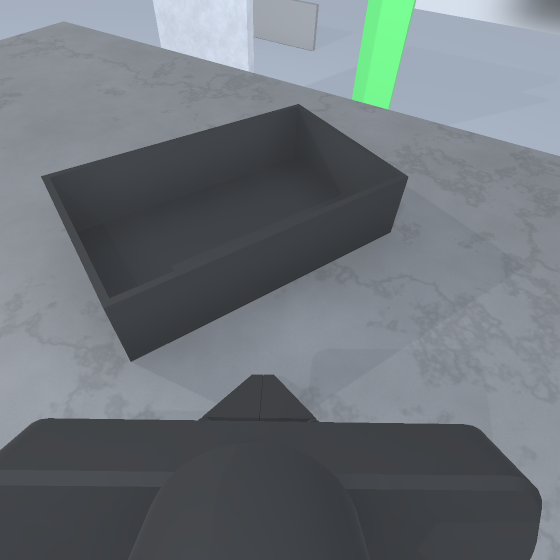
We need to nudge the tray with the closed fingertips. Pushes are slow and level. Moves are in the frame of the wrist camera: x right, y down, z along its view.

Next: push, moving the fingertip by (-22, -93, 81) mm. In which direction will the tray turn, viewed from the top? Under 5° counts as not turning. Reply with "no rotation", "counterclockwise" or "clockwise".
no rotation

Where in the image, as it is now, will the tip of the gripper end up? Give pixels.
(235, 210)

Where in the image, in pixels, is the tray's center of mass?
(232, 216)

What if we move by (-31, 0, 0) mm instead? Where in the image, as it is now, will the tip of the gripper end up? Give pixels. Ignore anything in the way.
(196, 381)

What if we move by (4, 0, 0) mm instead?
(272, 381)

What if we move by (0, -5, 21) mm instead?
(264, 361)
